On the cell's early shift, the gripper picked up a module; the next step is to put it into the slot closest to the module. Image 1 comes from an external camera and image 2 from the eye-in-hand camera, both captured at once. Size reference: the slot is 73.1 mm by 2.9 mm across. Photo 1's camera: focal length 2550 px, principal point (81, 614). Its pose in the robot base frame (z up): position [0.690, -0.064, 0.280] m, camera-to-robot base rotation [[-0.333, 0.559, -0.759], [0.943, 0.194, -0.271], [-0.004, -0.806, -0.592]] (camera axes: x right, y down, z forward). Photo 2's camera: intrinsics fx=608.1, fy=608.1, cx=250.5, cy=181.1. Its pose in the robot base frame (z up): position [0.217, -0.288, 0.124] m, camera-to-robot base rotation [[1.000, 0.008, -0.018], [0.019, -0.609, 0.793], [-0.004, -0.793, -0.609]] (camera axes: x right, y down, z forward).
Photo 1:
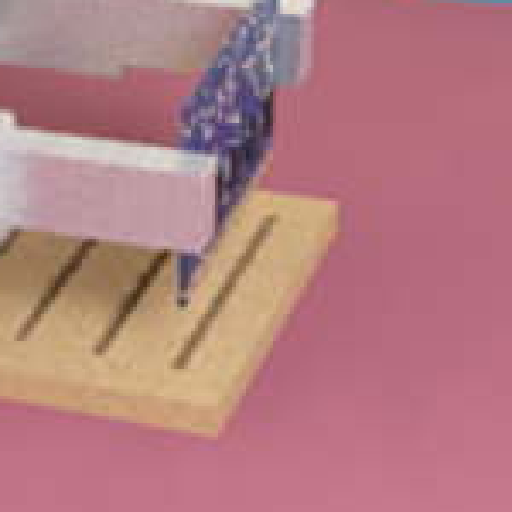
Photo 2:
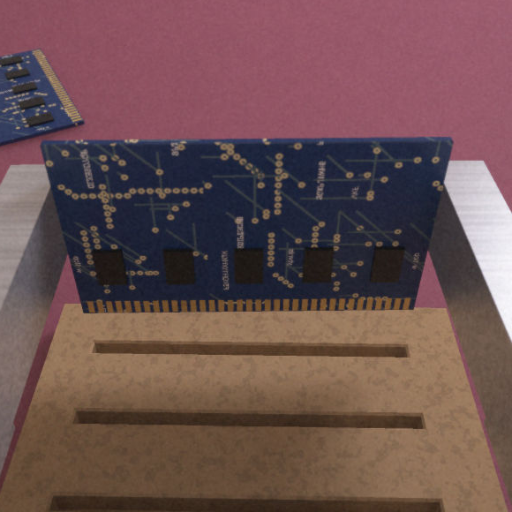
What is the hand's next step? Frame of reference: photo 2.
It's lined up and straight, so slide it straight in.
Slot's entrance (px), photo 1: (226, 286)
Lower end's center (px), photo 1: (227, 229)
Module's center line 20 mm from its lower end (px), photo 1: (230, 144)
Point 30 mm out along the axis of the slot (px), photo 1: (230, 161)
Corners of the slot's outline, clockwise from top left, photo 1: (265, 212), (278, 214), (182, 368), (169, 365)
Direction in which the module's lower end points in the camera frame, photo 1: [0.00, 0.81, 0.59]
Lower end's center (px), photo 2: (248, 309)
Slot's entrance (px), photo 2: (249, 348)
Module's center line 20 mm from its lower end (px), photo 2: (248, 242)
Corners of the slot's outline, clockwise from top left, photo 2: (95, 341), (404, 345), (406, 356), (92, 351)
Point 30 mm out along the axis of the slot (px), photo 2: (248, 256)
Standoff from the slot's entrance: 14.0 mm
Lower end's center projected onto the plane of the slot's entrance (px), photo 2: (249, 349)
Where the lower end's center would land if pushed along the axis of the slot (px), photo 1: (225, 286)
